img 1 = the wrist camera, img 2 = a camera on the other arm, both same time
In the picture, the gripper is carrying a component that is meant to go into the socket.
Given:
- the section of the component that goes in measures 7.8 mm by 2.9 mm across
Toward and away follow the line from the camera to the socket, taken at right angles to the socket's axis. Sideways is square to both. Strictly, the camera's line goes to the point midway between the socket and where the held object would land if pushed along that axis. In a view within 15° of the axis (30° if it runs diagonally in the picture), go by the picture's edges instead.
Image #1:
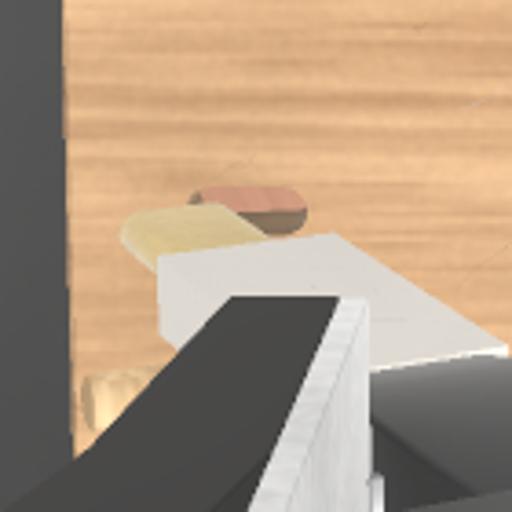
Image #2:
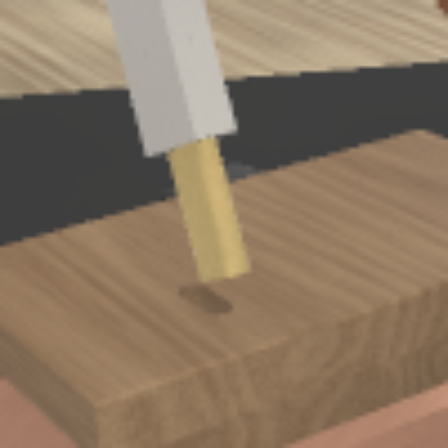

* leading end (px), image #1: (174, 227)
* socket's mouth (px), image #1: (246, 211)
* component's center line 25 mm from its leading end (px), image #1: (309, 329)
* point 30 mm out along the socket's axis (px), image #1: (185, 337)
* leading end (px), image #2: (225, 276)
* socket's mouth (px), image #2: (205, 299)
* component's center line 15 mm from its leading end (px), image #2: (189, 138)
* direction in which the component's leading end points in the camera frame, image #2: [0.25, 0.97, -0.02]
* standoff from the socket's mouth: 4.4 mm
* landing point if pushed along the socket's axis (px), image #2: (226, 313)
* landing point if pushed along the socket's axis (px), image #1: (184, 211)
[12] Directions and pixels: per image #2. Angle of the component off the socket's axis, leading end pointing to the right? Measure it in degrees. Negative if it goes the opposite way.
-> 12
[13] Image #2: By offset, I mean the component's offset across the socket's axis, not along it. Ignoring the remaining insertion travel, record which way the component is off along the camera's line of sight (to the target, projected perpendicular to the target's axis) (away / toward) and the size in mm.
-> Toward, 3.6 mm
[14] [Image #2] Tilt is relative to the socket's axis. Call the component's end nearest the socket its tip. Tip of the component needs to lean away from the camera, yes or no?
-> Yes
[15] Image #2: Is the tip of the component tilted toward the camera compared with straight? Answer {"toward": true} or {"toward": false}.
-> {"toward": true}
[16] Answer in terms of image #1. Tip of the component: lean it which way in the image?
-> Right
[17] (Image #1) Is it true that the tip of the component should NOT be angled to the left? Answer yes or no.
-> yes
